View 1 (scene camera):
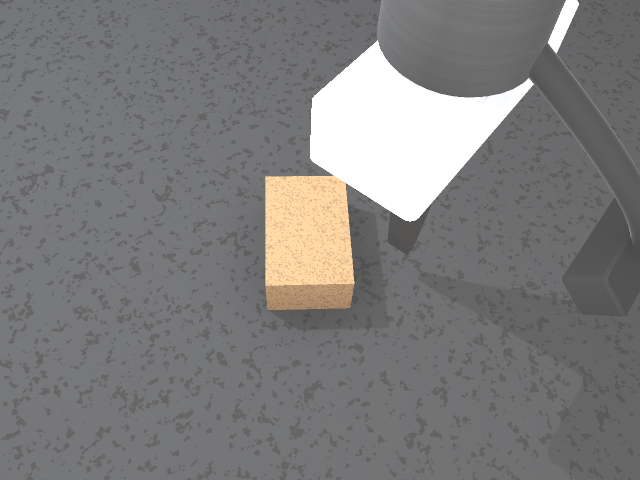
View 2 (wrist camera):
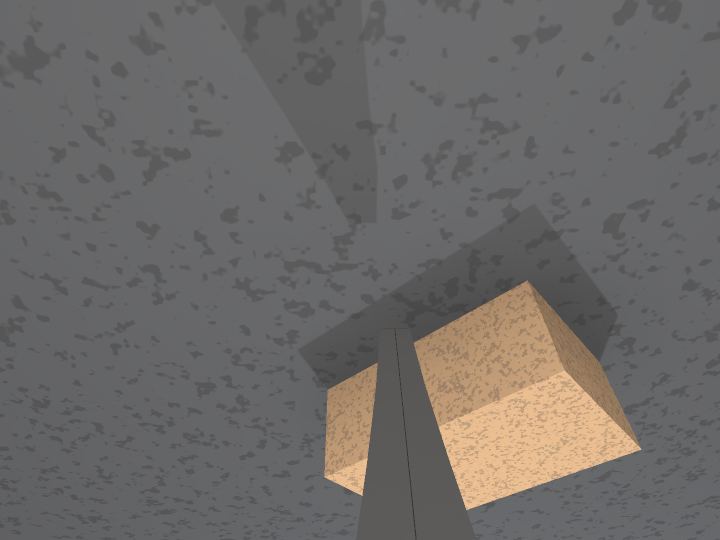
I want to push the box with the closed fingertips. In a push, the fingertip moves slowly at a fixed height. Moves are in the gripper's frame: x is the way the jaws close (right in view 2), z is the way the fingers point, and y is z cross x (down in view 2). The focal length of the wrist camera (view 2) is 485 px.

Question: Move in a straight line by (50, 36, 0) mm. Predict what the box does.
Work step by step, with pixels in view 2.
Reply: The push goes from (393, 344) to (548, 415).
In view 2, it goes mostly right.
The center of mass is at (469, 416). Projected to the push's height, it's at (475, 448).
The push's line passes above the center of mass.
Pushing right, above the center of mass, turns it clockwise.
Answer: It slides, and turns clockwise by about 30° (seen from above).
